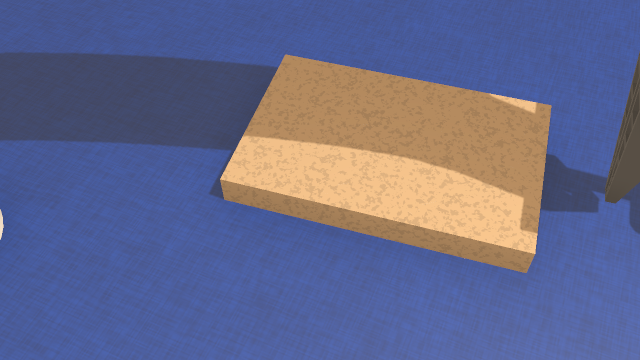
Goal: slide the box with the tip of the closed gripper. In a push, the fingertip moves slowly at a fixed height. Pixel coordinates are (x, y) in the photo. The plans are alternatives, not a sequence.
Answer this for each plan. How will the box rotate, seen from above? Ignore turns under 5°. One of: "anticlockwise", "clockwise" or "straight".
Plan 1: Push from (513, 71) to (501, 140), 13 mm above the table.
clockwise
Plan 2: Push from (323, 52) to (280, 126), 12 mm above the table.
anticlockwise
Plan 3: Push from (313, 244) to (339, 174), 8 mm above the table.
clockwise
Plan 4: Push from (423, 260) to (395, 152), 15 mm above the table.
straight
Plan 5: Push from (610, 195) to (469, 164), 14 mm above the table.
straight
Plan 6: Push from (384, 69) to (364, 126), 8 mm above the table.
anticlockwise
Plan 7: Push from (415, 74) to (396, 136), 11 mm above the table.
straight
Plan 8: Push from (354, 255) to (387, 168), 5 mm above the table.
straight
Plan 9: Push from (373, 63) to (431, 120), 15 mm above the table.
clockwise
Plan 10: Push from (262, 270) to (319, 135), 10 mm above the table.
clockwise
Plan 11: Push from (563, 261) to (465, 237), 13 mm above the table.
clockwise
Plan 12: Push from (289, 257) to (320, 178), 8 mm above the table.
clockwise
